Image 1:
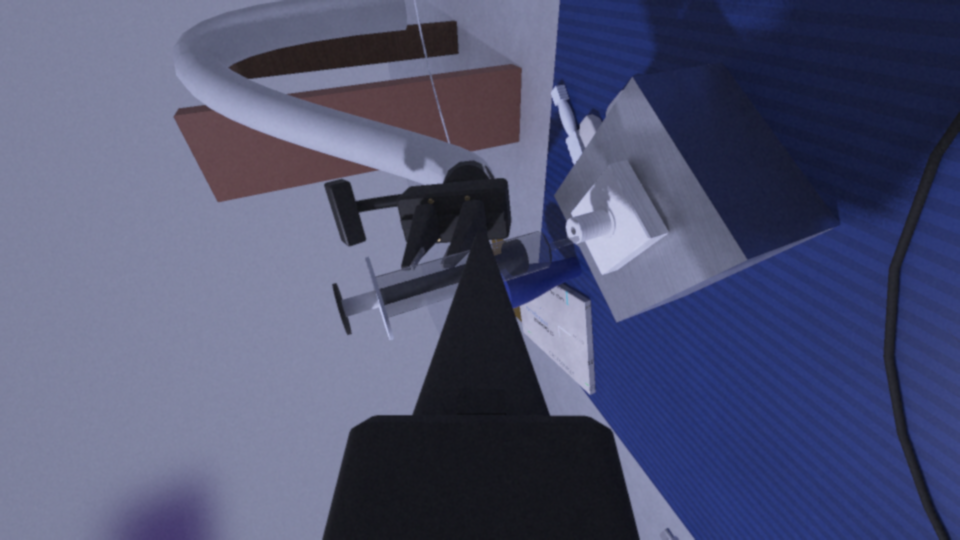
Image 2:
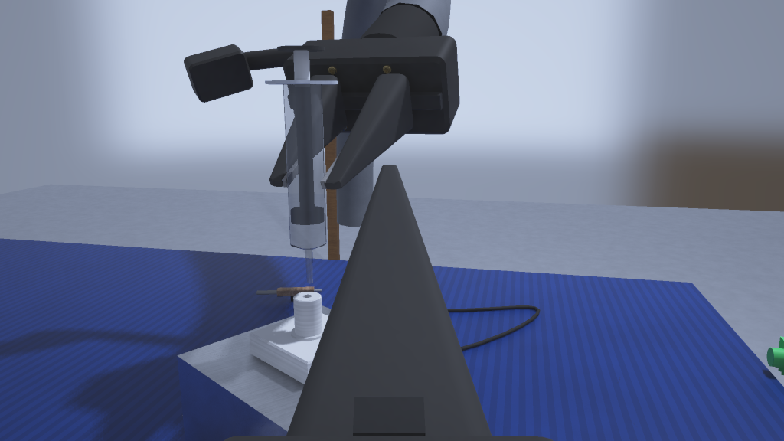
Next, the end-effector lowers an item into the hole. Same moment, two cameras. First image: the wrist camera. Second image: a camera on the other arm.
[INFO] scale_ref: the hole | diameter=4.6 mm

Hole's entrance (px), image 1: [573, 230]
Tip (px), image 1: [577, 238]
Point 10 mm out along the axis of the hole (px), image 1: [556, 235]
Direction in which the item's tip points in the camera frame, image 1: [0.92, -0.27, 0.29]
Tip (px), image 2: [310, 282]
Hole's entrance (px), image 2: [307, 296]
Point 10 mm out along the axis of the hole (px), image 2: [306, 276]
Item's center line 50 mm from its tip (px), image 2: [306, 184]
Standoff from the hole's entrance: 3.8 mm
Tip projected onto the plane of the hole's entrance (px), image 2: [310, 289]
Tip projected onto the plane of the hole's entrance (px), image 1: [584, 236]

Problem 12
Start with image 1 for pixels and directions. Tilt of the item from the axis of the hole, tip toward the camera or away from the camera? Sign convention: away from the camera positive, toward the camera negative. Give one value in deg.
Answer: 0

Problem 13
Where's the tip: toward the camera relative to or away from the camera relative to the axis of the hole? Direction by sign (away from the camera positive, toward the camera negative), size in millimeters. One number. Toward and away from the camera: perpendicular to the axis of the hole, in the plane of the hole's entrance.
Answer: -8.2

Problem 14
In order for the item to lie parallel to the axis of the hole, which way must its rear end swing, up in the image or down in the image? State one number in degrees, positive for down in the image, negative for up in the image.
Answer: 0
